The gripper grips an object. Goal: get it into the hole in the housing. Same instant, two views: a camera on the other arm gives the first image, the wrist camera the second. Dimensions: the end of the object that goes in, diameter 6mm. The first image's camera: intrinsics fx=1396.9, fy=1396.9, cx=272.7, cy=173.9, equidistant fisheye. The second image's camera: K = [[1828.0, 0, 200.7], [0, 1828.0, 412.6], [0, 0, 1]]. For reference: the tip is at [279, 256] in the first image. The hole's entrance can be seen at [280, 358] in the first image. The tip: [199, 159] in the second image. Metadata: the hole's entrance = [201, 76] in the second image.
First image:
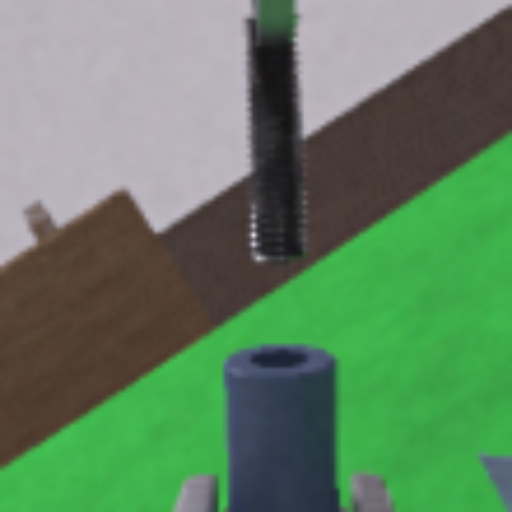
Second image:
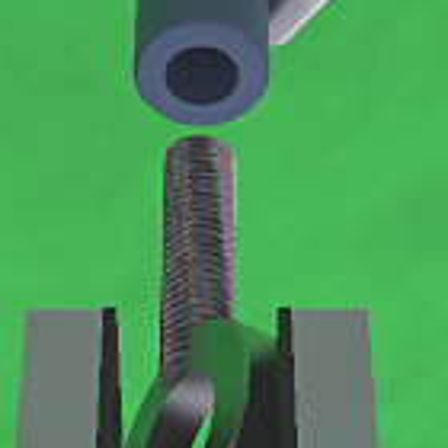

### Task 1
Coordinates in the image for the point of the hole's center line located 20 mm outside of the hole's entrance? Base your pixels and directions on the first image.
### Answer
[275, 171]
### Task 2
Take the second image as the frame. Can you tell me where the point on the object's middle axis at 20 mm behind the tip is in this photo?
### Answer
[198, 334]
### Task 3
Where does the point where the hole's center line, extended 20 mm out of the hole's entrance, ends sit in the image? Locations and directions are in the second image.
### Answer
[201, 233]
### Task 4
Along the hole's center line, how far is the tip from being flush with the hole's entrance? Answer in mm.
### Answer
11.1 mm
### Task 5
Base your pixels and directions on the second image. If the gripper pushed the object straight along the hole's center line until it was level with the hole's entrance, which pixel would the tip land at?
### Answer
[199, 75]
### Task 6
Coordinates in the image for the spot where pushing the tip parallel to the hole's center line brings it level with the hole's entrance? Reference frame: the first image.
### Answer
[281, 358]
